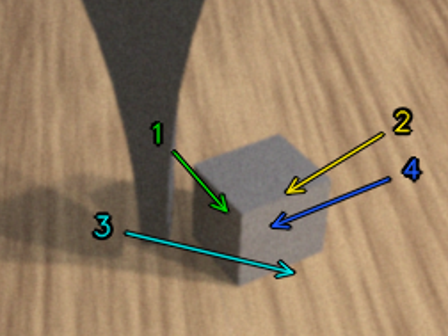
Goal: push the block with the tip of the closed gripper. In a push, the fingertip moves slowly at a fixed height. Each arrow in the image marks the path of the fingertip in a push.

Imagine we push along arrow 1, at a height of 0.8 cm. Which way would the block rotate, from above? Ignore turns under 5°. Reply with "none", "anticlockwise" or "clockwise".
anticlockwise
